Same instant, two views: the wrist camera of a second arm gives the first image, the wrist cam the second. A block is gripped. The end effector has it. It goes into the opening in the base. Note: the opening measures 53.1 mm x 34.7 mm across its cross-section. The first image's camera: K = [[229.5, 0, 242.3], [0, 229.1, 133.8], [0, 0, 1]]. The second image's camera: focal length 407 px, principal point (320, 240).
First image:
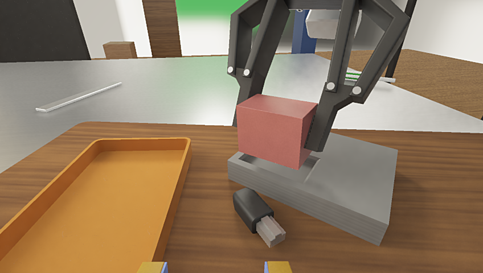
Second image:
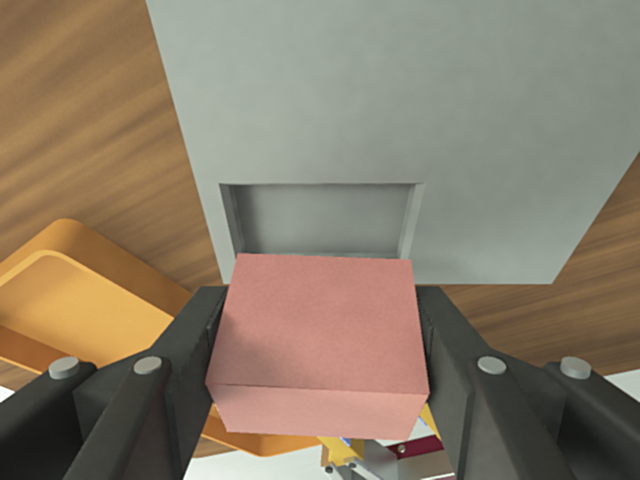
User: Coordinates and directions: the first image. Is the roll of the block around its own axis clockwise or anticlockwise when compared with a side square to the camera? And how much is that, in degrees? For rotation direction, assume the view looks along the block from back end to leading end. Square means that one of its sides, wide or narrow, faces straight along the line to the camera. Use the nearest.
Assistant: clockwise, 25 deg

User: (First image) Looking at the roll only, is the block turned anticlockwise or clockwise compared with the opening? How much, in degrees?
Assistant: 0 deg

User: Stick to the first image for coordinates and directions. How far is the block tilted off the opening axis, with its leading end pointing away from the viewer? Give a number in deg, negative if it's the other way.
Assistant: -1

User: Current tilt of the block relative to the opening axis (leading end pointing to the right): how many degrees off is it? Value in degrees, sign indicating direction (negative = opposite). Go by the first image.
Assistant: 3

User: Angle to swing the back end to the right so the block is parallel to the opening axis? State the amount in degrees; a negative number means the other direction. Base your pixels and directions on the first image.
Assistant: 3

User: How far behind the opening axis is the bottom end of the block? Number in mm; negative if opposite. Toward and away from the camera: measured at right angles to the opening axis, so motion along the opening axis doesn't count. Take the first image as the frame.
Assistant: -10

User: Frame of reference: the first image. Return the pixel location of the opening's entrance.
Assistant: (279, 158)

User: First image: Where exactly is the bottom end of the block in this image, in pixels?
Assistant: (275, 150)

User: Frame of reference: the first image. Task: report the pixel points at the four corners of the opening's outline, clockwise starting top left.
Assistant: (241, 158), (261, 140), (317, 158), (302, 181)

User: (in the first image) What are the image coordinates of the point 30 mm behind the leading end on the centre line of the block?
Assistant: (276, 114)

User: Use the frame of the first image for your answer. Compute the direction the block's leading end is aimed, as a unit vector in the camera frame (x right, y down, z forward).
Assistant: [0.04, 0.88, 0.47]

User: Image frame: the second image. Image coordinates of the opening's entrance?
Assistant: (321, 232)

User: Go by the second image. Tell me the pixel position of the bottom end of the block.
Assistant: (323, 288)

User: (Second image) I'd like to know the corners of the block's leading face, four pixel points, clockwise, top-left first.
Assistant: (237, 252), (410, 259), (396, 318), (250, 312)

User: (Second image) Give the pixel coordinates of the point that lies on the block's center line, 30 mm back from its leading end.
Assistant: (318, 383)

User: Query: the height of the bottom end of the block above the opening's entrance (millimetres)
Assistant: 13 mm

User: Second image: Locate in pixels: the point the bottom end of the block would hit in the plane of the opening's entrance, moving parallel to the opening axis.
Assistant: (323, 255)

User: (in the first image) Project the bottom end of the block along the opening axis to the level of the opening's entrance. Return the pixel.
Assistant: (274, 165)

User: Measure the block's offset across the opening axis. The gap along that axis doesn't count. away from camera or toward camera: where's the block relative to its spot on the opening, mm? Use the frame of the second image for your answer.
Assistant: away from camera, 10 mm

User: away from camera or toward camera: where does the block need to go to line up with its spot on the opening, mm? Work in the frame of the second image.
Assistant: toward camera, 10 mm

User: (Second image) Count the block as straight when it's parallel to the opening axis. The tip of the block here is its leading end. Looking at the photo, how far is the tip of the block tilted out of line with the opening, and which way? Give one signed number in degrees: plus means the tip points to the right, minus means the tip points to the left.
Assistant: 3°

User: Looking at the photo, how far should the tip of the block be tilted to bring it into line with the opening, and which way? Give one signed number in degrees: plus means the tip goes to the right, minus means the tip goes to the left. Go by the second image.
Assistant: -3°
